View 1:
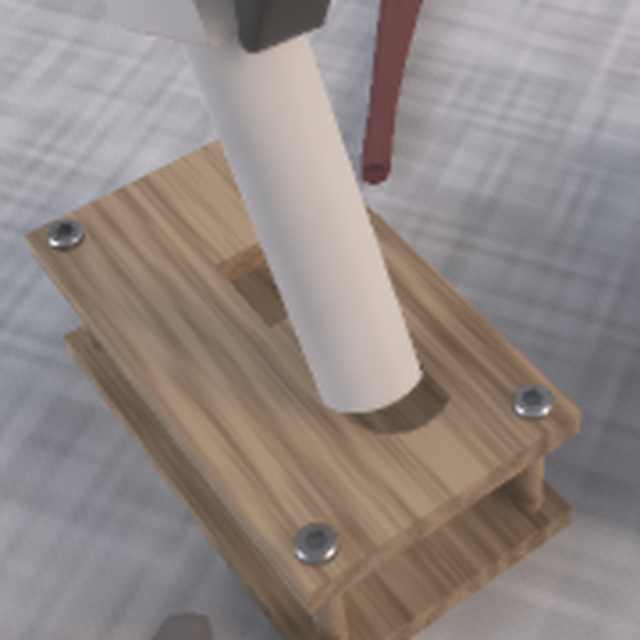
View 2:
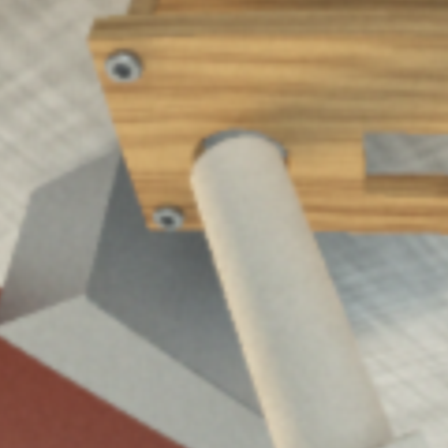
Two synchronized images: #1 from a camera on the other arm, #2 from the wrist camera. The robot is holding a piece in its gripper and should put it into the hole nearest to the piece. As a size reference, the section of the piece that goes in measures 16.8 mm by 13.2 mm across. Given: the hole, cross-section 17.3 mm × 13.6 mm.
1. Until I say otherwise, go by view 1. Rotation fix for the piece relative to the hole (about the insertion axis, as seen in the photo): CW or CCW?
CW
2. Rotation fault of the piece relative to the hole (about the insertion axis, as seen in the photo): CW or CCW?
CCW
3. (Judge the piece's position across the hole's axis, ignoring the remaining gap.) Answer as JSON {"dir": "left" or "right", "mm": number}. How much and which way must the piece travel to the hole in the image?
{"dir": "right", "mm": 3.2}
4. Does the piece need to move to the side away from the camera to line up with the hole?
Yes
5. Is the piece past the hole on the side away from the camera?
No
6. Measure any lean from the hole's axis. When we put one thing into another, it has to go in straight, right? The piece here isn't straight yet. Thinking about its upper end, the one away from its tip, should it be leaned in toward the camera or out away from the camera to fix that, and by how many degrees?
In toward the camera, 18 degrees.
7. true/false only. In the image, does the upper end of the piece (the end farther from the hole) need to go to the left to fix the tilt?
false
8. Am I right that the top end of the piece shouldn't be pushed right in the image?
No
